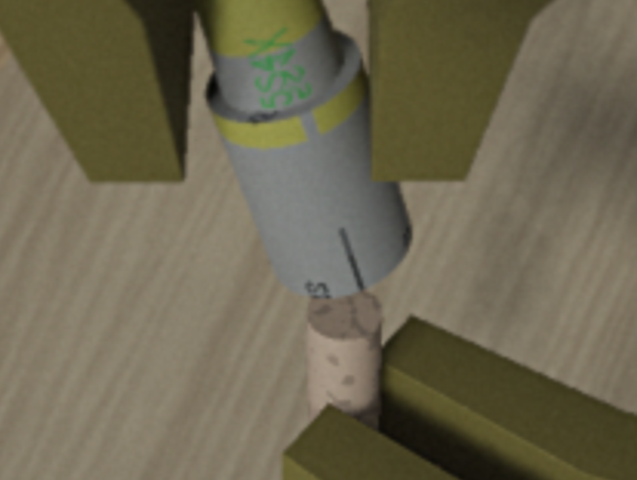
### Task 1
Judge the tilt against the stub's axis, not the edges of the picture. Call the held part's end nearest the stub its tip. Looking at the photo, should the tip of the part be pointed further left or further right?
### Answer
It should be pointed further left.

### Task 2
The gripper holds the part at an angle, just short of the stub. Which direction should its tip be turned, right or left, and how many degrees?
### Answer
Left, 15 degrees

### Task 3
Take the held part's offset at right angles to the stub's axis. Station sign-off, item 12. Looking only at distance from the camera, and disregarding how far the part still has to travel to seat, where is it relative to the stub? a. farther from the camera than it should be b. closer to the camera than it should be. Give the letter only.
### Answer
b

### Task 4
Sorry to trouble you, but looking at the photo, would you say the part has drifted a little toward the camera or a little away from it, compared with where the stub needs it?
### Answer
toward

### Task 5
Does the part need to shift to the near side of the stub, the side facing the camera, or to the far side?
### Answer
far
